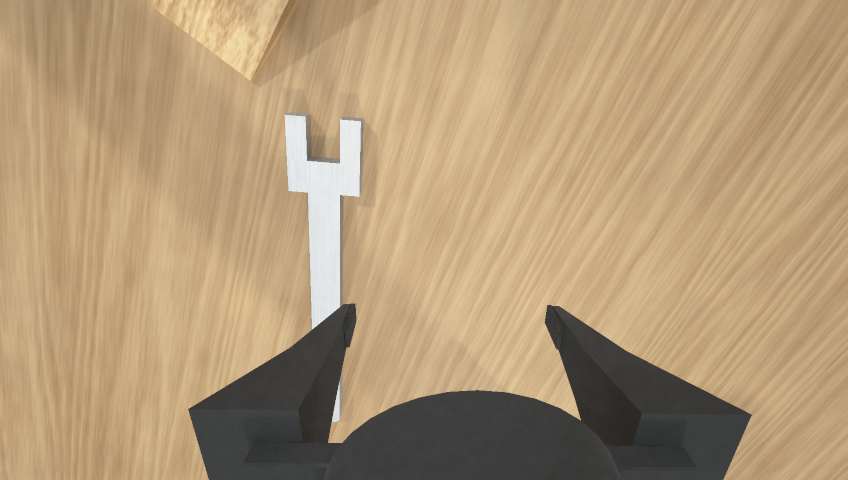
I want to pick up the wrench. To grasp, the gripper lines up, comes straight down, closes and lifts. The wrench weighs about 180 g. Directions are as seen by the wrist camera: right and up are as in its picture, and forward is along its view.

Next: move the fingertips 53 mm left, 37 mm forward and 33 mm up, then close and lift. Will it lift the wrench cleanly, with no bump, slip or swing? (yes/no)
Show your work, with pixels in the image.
Open fingertips: (252, 223) and (405, 225)
Their height above the table: 10 mm
Way in: clear.
Between the pads: nothing. They close 2 mm short of it.
Answer: no

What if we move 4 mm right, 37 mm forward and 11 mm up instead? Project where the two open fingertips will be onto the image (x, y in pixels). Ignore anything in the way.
(378, 274) and (531, 275)

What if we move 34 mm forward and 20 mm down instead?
(368, 344) and (523, 345)

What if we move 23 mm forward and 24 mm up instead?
(365, 244) and (529, 246)

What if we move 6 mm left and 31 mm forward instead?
(354, 299) and (512, 301)
